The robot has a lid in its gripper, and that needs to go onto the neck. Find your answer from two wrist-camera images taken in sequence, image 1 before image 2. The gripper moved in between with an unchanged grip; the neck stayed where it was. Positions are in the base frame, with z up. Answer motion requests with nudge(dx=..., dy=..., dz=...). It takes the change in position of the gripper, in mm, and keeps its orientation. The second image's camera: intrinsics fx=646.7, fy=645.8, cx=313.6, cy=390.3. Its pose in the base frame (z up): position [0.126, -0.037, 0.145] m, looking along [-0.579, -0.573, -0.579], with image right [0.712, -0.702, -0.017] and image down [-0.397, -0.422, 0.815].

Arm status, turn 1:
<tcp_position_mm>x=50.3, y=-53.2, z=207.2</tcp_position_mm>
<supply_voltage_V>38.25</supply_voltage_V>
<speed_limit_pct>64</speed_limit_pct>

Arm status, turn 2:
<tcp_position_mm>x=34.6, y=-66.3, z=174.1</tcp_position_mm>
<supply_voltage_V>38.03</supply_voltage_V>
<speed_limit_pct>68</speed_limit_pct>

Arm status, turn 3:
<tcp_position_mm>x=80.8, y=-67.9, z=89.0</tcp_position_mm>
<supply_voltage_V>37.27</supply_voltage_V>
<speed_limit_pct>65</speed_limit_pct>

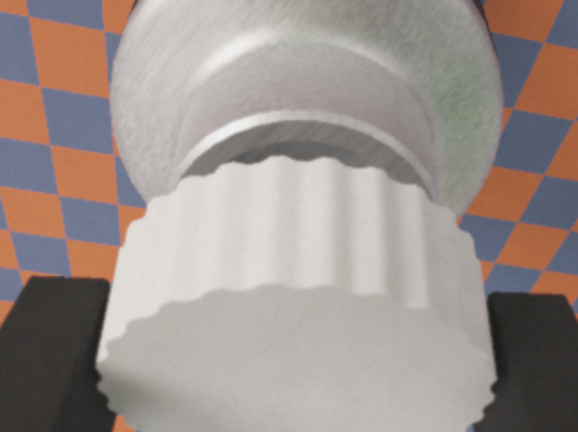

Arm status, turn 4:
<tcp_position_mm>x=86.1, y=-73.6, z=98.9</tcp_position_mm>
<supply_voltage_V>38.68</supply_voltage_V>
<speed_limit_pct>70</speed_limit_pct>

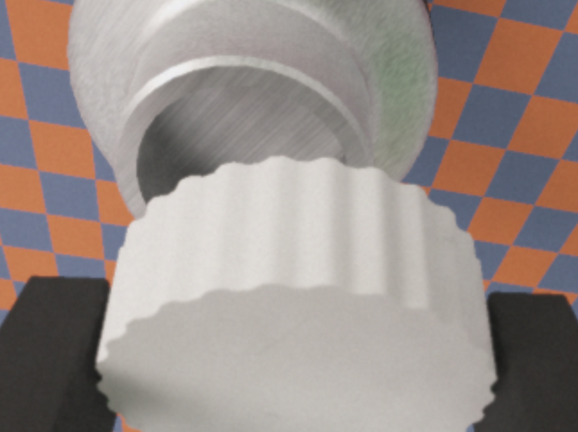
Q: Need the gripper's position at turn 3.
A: x=80.8, y=-67.9, z=89.0
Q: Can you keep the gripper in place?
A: nudge(dx=0.0, dy=0.0, dz=0.0)
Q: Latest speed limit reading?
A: 70%
